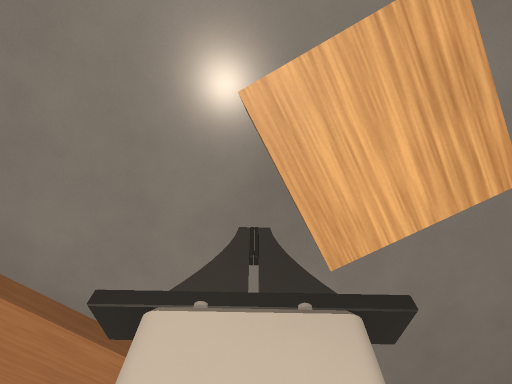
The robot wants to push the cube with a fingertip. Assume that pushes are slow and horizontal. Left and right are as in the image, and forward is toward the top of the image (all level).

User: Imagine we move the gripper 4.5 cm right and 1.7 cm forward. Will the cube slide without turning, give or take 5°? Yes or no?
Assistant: No

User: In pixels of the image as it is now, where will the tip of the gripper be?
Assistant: (343, 199)

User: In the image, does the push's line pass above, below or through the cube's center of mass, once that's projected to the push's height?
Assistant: Below it
